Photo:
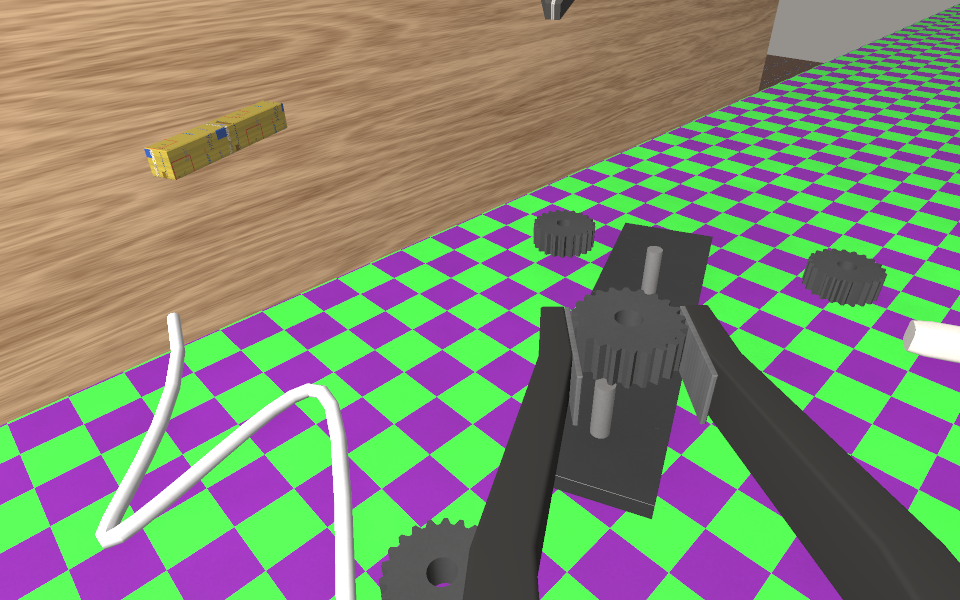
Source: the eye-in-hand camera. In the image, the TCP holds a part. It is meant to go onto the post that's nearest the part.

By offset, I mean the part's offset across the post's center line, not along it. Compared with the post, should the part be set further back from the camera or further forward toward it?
Further back
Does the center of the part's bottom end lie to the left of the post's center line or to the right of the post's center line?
Right
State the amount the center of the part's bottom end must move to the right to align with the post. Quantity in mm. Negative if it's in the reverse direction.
-4
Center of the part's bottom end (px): [624, 351]
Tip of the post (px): [605, 383]
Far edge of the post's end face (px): [606, 377]
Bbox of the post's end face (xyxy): [595, 376, 616, 390]
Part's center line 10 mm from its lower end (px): [628, 322]
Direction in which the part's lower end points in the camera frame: [0.02, 0.83, 0.55]
